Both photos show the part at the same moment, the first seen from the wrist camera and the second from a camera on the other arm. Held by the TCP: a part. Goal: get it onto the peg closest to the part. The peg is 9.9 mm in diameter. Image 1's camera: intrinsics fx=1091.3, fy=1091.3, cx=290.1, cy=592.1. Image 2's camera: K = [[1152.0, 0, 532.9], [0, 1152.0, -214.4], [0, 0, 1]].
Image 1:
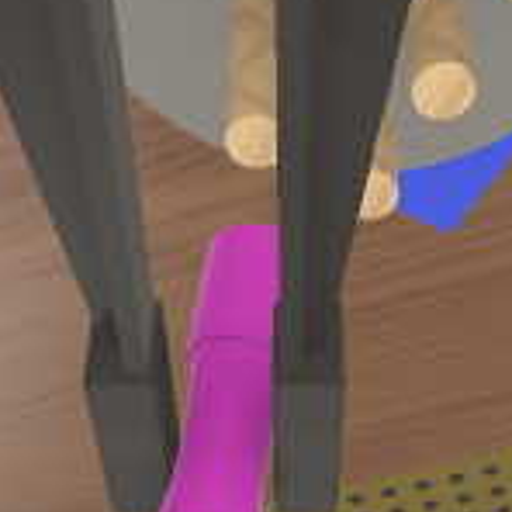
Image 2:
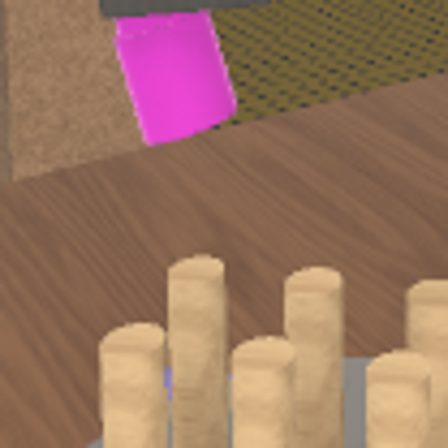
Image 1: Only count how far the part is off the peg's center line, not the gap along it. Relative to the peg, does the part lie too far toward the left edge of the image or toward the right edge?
It lies too far toward the right edge.

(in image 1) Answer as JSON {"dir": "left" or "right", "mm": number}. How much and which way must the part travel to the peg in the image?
{"dir": "left", "mm": 2}

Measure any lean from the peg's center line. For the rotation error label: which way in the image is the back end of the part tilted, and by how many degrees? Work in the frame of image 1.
Left, 9°

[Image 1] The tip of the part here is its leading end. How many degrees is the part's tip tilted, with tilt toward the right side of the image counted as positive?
9°

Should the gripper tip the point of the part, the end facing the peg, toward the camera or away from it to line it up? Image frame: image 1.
Away from it
